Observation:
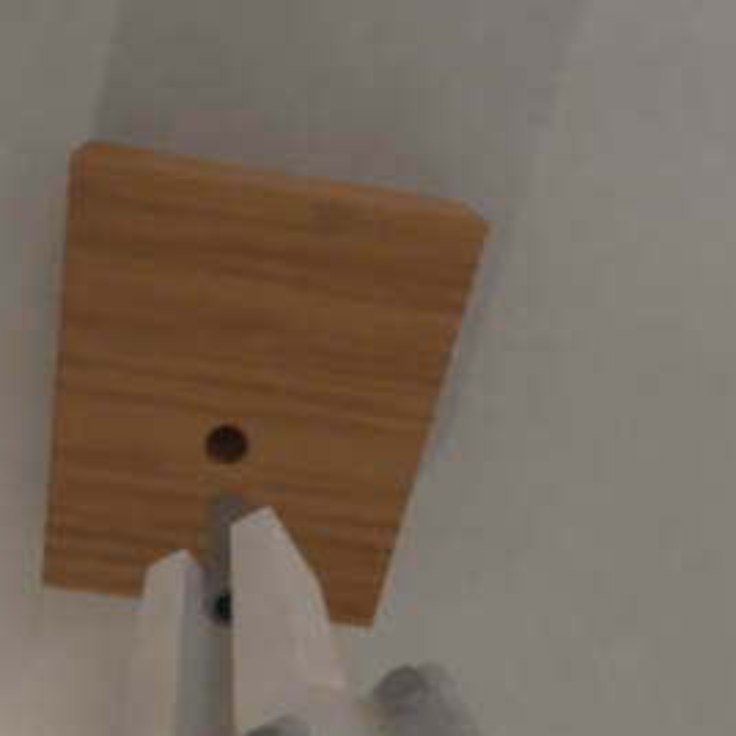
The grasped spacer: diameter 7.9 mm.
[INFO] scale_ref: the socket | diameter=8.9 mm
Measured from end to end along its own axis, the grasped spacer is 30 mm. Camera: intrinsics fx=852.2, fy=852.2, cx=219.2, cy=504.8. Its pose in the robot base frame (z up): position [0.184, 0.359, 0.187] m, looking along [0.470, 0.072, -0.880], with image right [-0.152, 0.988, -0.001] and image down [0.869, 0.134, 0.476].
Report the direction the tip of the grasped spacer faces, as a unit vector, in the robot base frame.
[0.00, 0.00, -1.00]
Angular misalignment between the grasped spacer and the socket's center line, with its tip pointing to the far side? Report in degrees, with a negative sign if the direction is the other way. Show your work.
Tip at (228, 509)
30 mm back along its center line: (230, 606)
If it were straight, that would be at (230, 606)
The difference has a component of 0.2 px to the far side
At about 5.51 px/mm, that's 0.2 / 5.51 = 0.0 mm
Its rear end leans asin(0.0 / 30) = 0° that way
Answer: 0
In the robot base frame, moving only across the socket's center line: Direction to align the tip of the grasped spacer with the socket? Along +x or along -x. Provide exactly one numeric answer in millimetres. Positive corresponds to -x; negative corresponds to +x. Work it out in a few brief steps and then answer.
Move right ≈ -0.1 mm, along [-0.17, 0.99, 0.00]
Move to the far side ≈ -0.4 mm, along [0.99, 0.17, 0.00]
x: -0.1 × -0.17 + -0.4 × 0.99 = -0.4 mm
Answer: 0.4
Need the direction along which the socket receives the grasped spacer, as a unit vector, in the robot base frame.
[0.00, 0.00, -1.00]
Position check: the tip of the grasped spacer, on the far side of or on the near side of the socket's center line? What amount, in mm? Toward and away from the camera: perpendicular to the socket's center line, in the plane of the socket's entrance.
far side, 0.4 mm
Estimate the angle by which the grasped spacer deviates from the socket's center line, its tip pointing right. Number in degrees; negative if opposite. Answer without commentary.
0
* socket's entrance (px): (226, 447)
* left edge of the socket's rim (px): (205, 447)
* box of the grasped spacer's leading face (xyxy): [206, 490, 250, 528]
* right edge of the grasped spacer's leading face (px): (250, 509)
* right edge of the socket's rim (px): (248, 446)
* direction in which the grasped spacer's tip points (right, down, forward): [0.00, -0.48, 0.88]
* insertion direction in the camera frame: [0.00, -0.48, 0.88]
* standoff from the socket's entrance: 26.4 mm
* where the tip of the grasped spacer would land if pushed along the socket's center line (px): (227, 448)
